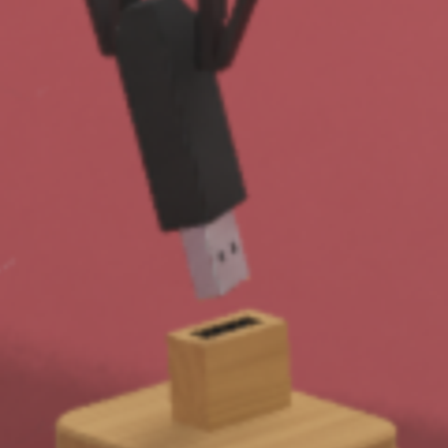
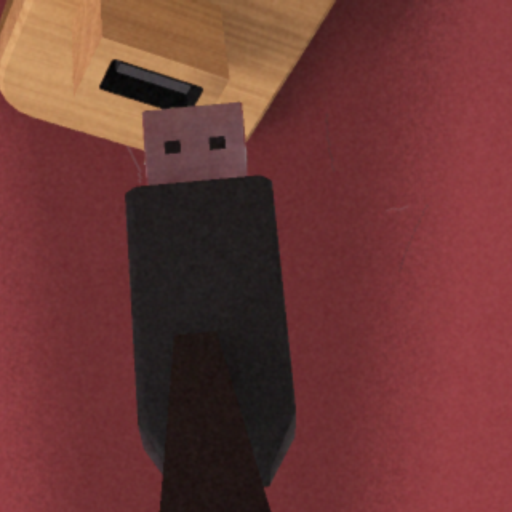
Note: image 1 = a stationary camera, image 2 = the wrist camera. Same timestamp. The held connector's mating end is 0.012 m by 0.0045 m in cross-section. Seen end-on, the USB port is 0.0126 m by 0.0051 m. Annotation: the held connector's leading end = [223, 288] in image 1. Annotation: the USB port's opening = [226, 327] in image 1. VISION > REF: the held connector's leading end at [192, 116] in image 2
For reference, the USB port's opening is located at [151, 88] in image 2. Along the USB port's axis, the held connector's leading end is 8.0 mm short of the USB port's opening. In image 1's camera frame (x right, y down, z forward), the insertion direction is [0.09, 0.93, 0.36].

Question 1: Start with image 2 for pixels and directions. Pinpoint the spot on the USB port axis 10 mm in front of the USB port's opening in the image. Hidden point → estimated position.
[155, 143]
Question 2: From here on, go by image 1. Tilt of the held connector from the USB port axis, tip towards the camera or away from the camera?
towards
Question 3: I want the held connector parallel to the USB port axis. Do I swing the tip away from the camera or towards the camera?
away
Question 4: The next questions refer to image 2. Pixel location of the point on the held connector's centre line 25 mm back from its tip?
[207, 299]
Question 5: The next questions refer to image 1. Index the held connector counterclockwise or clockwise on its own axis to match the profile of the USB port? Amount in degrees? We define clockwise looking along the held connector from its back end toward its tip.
clockwise, 29.0°
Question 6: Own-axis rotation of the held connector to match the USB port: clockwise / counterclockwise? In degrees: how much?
clockwise, 29.0°
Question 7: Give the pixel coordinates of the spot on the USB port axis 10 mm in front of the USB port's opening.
[223, 267]
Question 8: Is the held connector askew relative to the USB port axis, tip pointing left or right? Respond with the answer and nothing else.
right
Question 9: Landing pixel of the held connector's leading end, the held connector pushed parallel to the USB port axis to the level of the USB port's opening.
[226, 336]
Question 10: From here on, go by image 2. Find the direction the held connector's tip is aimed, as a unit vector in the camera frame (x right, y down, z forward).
[-0.06, -0.93, 0.36]
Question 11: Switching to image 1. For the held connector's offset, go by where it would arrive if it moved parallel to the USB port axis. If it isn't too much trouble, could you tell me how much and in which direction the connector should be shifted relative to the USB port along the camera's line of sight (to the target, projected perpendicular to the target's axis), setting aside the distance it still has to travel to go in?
5.1 mm away from the camera
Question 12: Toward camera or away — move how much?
5.1 mm away from the camera.
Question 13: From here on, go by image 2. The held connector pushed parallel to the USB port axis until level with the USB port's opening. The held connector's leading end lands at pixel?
[188, 72]
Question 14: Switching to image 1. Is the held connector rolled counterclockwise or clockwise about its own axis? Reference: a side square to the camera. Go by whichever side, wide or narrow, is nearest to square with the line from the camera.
clockwise
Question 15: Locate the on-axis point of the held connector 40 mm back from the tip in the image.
[160, 45]
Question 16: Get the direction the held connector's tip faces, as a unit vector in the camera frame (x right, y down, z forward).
[0.27, 0.93, 0.24]
